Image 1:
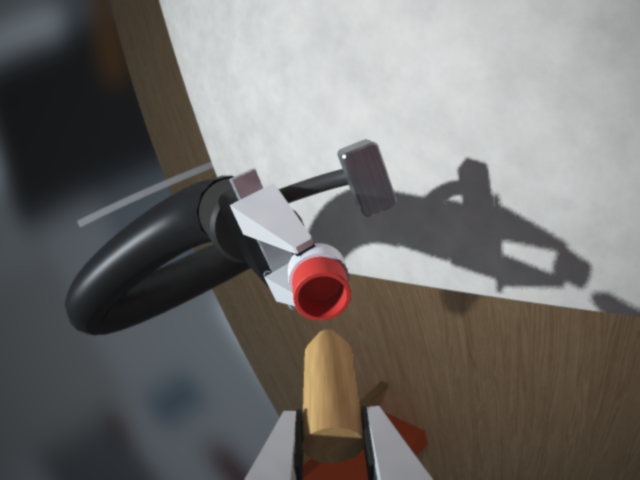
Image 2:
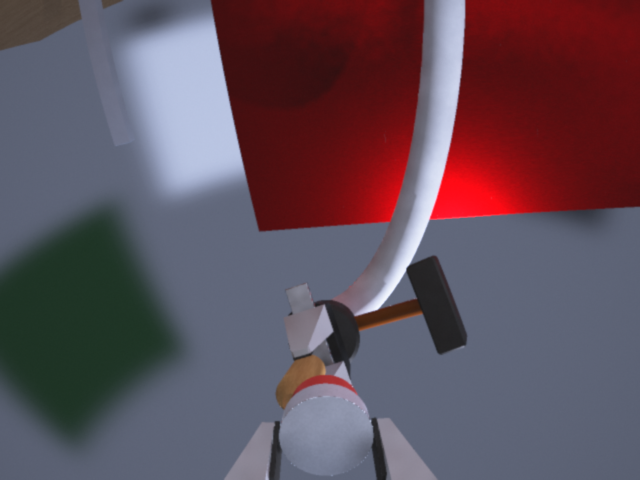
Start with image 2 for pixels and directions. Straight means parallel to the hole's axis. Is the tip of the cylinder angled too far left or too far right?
Too far left
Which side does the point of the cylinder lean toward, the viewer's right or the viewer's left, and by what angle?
The viewer's left, 5°
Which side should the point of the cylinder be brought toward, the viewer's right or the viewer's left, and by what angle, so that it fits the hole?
The viewer's right, 5°
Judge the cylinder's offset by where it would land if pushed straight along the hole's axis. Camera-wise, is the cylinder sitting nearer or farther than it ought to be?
farther
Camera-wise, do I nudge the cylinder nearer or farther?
nearer
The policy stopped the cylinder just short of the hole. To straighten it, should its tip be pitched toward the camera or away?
Its tip should be pitched away from the camera.
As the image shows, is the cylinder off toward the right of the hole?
No
